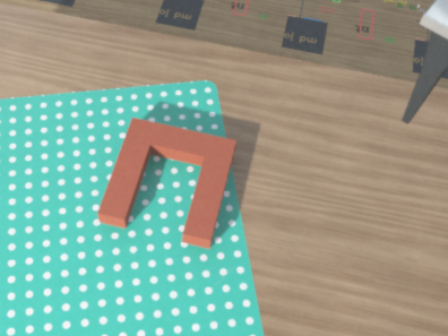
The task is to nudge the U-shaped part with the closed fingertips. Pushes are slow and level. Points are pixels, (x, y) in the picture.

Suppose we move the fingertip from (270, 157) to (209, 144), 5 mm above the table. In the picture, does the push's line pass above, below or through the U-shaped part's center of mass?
Above it

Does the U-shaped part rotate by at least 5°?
Yes
